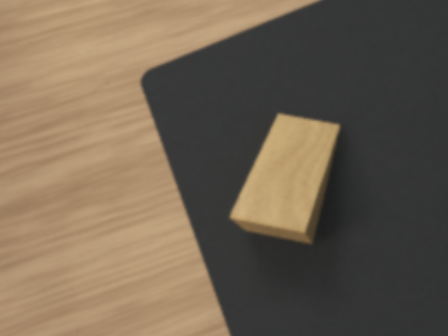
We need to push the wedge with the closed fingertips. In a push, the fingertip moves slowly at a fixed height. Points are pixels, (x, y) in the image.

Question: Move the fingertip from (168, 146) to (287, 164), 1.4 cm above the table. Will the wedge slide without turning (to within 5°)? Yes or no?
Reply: No
